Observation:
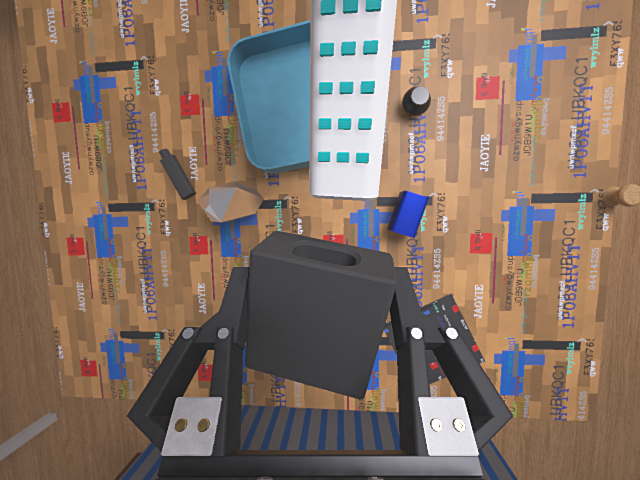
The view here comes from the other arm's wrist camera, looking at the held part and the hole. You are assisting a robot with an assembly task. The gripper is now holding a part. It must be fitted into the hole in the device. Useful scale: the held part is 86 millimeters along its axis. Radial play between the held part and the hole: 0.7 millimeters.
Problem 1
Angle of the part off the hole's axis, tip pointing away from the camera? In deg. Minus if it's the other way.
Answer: -1
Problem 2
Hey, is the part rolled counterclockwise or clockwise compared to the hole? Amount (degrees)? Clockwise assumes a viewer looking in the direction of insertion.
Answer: 0 deg
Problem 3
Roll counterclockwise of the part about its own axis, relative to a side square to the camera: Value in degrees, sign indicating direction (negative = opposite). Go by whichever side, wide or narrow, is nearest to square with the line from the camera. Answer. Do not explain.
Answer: -6
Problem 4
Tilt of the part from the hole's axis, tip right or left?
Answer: right
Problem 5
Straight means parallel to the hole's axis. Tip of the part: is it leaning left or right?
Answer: Right.
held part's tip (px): [343, 197]
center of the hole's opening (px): [324, 251]
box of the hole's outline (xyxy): [292, 241, 356, 263]
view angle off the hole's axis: 67 deg
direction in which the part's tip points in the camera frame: [-0.02, 0.95, 0.32]
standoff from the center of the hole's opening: 27.9 mm
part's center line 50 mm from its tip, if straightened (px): [365, 66]
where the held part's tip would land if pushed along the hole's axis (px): [333, 253]
